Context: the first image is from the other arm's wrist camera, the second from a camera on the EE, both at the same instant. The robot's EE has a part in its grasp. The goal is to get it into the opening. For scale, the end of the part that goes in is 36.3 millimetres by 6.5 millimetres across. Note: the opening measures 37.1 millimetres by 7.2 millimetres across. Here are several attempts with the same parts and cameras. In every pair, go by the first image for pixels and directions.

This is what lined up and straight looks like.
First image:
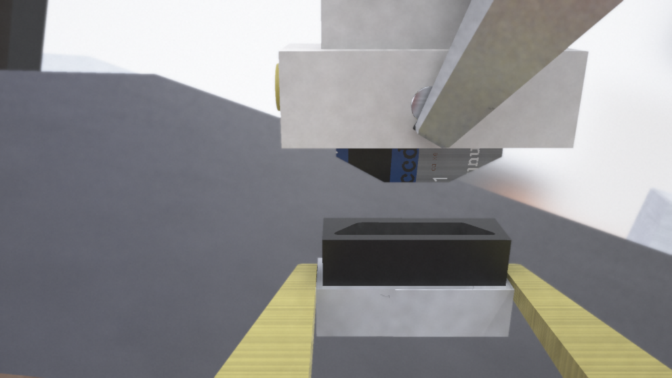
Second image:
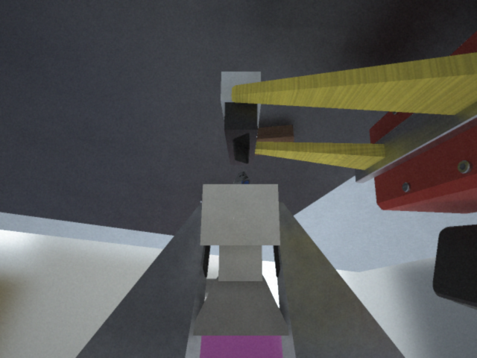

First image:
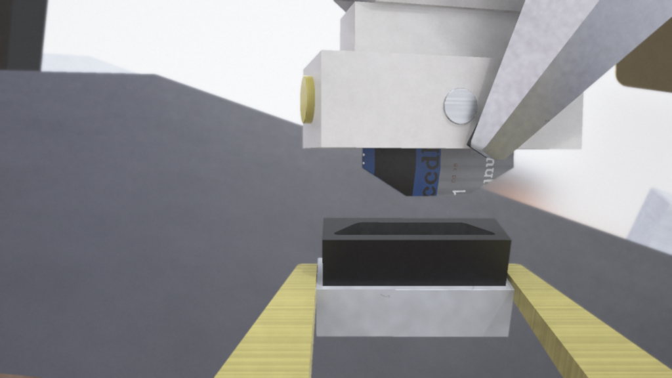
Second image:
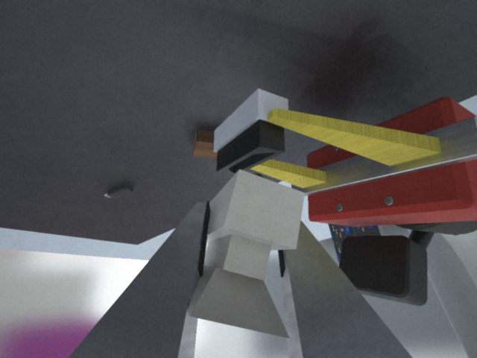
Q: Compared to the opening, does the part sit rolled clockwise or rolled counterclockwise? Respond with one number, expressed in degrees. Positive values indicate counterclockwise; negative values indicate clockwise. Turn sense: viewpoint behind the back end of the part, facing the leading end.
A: 12
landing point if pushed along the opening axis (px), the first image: (432, 228)

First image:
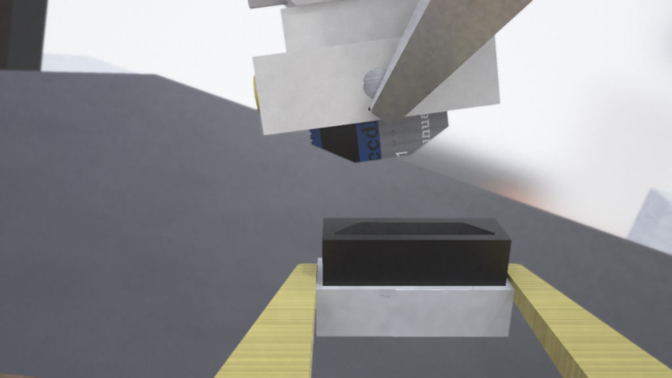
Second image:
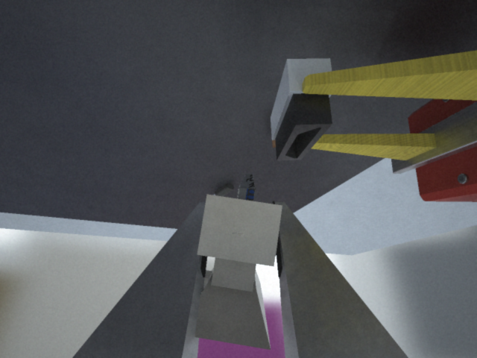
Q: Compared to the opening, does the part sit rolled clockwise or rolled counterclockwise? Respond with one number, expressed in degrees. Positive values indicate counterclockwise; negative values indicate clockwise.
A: 2
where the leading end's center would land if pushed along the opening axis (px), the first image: (380, 196)

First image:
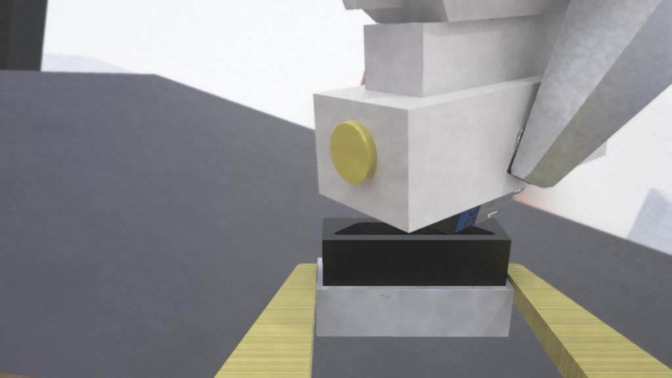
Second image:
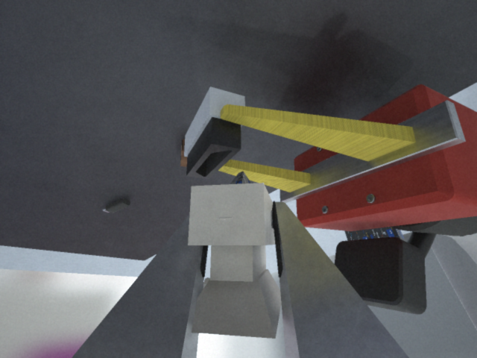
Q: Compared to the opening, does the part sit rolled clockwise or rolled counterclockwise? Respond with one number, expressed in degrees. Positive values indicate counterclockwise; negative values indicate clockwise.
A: 36
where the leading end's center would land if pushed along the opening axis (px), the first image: (466, 252)

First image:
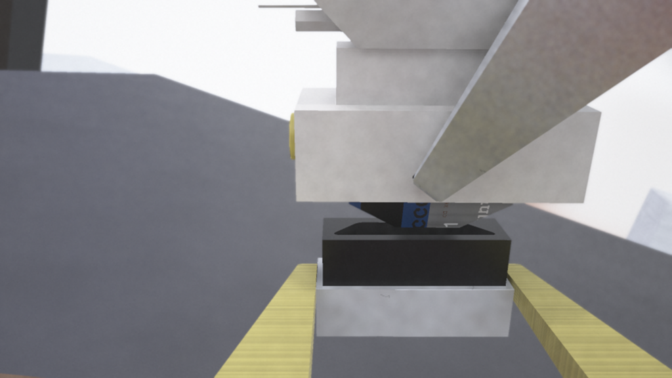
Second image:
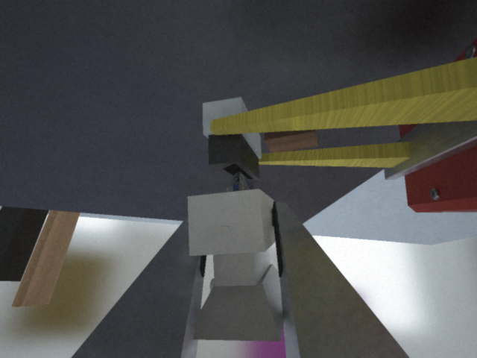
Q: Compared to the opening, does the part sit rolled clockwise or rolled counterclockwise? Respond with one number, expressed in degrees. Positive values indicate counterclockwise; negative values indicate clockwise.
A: 0
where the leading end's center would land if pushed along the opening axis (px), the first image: (425, 231)

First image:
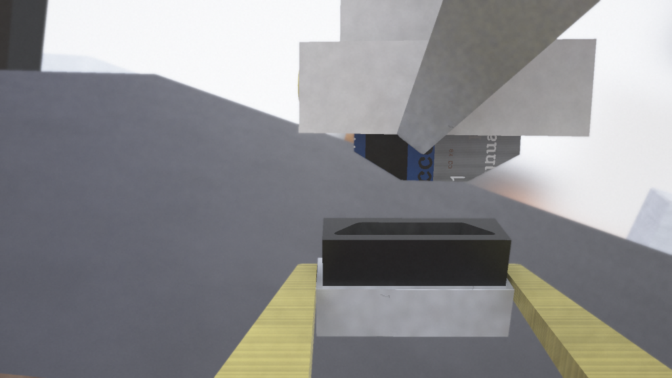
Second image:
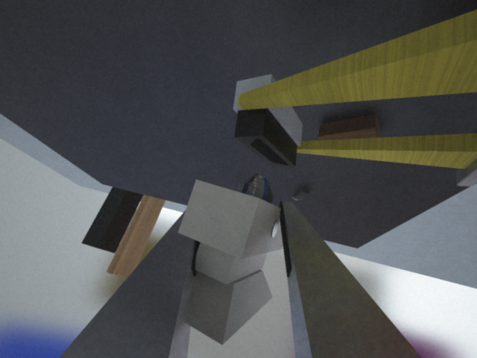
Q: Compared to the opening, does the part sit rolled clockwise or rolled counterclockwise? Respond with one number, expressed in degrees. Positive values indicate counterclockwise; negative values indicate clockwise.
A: -8
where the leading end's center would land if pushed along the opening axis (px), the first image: (430, 227)
